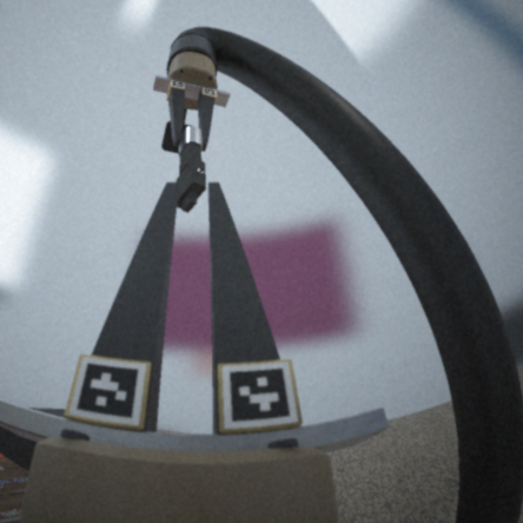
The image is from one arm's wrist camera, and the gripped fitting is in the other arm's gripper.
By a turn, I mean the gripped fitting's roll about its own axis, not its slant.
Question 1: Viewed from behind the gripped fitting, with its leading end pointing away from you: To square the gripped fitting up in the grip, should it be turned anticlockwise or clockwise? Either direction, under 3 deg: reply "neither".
Clockwise
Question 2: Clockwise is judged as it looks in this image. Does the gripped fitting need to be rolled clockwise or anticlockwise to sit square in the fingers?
Anticlockwise
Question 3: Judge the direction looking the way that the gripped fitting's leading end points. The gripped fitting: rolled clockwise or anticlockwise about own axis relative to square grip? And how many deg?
16 deg anticlockwise
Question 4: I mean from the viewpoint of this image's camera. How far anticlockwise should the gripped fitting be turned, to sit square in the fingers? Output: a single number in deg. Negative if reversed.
+16
